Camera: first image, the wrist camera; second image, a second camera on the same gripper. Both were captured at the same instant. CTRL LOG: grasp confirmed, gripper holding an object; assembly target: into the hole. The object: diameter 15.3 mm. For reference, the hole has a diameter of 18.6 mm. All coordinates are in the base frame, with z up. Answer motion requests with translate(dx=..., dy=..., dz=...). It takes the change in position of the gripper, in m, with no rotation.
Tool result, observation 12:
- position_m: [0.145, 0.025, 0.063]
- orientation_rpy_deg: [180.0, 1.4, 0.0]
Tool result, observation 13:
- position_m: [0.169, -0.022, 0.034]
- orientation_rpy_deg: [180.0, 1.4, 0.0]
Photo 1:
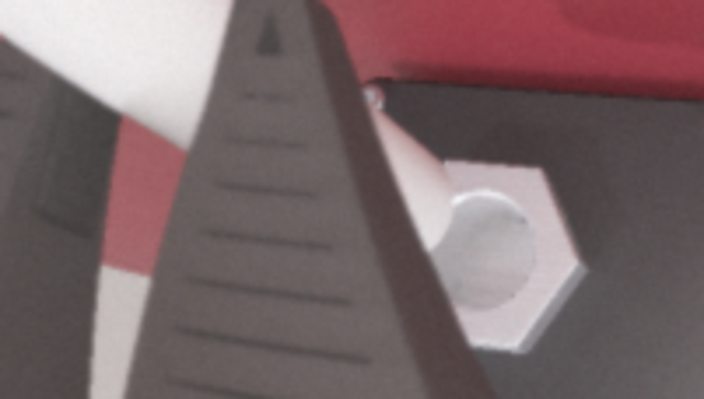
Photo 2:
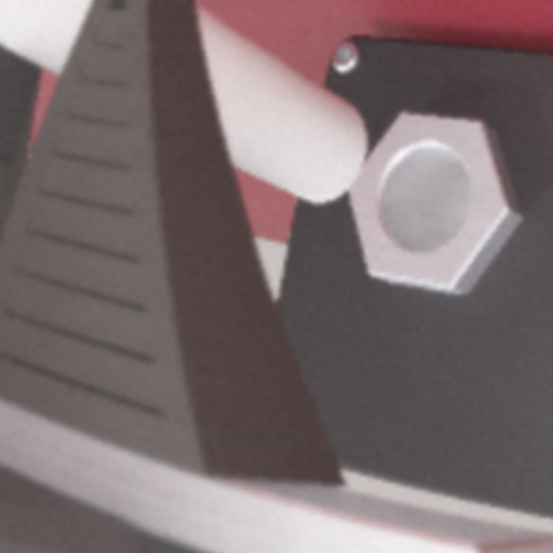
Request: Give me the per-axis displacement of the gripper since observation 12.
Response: [0.024, -0.047, -0.029]
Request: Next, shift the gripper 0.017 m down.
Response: translate(dx=0.000, dy=0.000, dz=-0.017)
